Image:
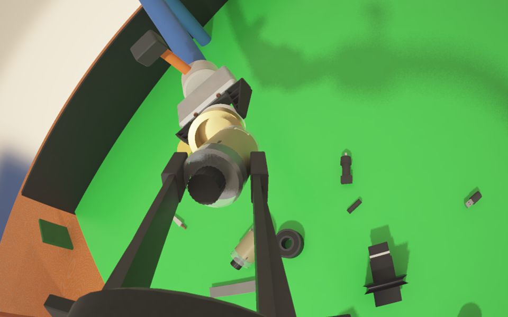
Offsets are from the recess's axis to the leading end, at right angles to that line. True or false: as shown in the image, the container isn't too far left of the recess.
True

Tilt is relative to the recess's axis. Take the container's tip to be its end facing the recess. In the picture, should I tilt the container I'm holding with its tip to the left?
Yes

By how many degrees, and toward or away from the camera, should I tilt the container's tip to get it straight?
4 degrees, away from the camera.
